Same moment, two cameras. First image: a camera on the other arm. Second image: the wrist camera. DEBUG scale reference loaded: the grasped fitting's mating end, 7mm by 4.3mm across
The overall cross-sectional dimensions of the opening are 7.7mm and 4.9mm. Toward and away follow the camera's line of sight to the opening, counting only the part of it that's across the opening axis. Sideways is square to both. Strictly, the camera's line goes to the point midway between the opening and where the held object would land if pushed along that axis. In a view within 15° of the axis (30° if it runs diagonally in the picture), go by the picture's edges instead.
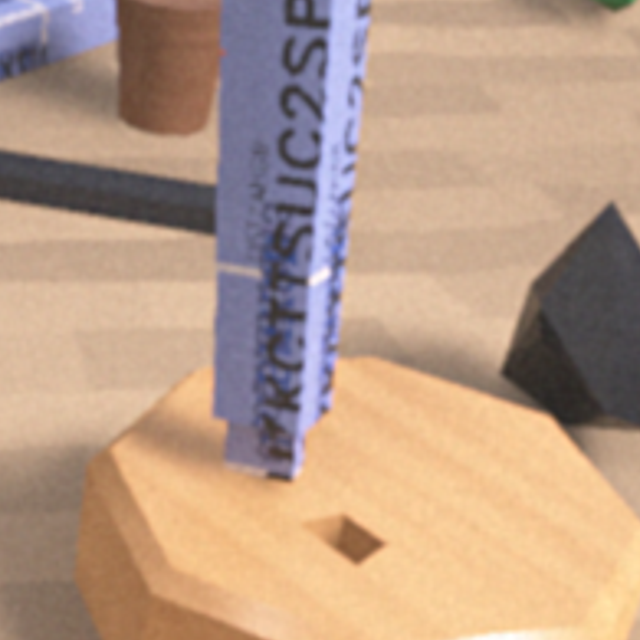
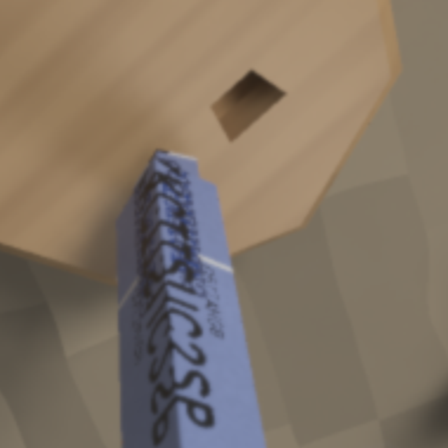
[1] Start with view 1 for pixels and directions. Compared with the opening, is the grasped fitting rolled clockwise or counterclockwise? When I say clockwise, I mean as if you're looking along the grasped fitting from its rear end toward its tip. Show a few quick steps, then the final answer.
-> Across its tip, its midline runs from x=234, y=461 to x=301, y=476
Matched to the opening, that would run from x=243, y=457 to x=294, y=480
So it's rolled about 22° counterclockwise
=> counterclockwise
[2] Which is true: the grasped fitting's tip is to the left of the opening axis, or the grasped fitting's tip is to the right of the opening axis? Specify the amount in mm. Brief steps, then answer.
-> Tip at x=268, y=468, opening at x=346, y=536
Gap along the axis ≈ 0.7 mm
Pushed straight in, it lands at x=267, y=475
Its miss has a component of 89.8 px left
Scale that way ≈ 11.08 px/mm
Offset = 89.8 / 11.08 = 8.1 mm
=> left, 8.1 mm
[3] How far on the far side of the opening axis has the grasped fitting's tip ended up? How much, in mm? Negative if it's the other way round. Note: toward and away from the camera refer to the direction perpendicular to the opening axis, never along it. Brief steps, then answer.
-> View 1: tip at x=268, y=468, opening at x=346, y=536
View 2: tip at x=162, y=174, opening at x=244, y=103
Let g be the gap along the axis, d the offset away from view 1's camera, and s the offset to the right in view 1
s ≈ -8.1 mm
In view 1 it looks 4.7 mm out along the axis: 0.84 g + 0.55 d + 0.02 s = 4.7
In view 2 it looks 1.3 mm out along the axis: 0.51 g - 0.56 d - 0.65 s = 1.3
Solving: g = 0.7 mm, d = 7.7 mm
=> +7.7
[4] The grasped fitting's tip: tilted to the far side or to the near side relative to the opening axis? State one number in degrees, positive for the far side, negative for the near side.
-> -8
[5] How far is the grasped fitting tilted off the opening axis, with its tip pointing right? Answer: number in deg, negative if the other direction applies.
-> +7
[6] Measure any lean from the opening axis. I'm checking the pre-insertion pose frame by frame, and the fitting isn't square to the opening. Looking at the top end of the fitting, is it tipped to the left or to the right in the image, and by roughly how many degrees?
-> To the left, about 7°
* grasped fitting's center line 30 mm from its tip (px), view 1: x=288, y=140
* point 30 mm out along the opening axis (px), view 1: x=414, y=224
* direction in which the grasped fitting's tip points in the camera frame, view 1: [0.00, 0.87, 0.49]
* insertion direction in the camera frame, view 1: [-0.08, 0.78, 0.62]
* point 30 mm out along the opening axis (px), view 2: x=338, y=257
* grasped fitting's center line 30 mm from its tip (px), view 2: x=182, y=366
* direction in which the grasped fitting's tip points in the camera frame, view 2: [-0.06, -0.74, 0.67]
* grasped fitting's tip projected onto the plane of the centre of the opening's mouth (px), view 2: x=161, y=170
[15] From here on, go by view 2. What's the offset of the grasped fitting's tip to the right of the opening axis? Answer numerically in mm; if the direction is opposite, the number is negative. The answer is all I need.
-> -11.0
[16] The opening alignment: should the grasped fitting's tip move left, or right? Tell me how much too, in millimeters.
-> right, 11.0 mm
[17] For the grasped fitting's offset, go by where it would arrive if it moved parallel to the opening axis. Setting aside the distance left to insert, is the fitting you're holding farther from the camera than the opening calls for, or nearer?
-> Farther
